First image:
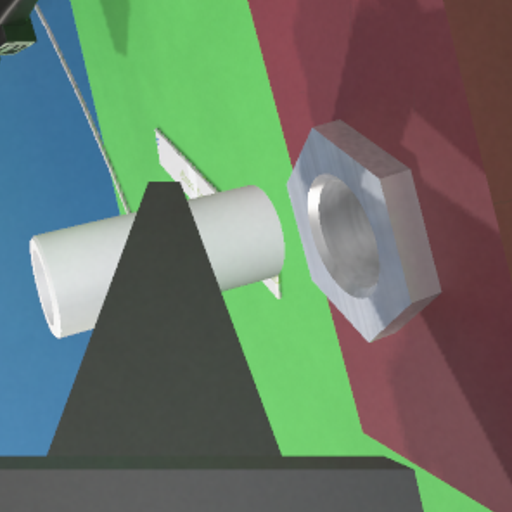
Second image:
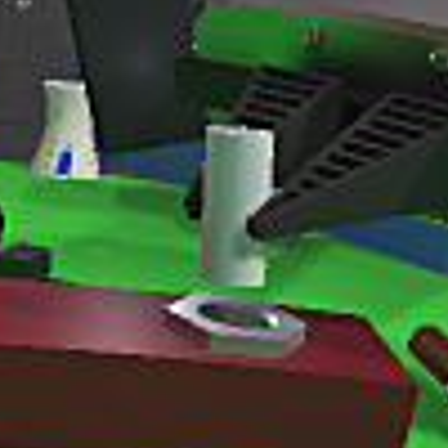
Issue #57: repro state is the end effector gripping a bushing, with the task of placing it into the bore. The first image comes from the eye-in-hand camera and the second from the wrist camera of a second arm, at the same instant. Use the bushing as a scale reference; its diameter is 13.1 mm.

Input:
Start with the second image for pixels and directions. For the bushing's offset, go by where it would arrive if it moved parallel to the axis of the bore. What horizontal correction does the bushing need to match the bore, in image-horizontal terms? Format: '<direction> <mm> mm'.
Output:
right 2.2 mm

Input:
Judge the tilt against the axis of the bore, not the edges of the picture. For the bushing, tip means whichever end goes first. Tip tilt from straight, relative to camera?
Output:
4° toward the camera.

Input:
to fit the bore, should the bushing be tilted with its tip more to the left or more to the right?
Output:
left

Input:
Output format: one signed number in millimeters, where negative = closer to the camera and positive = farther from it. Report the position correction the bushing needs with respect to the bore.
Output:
5.6
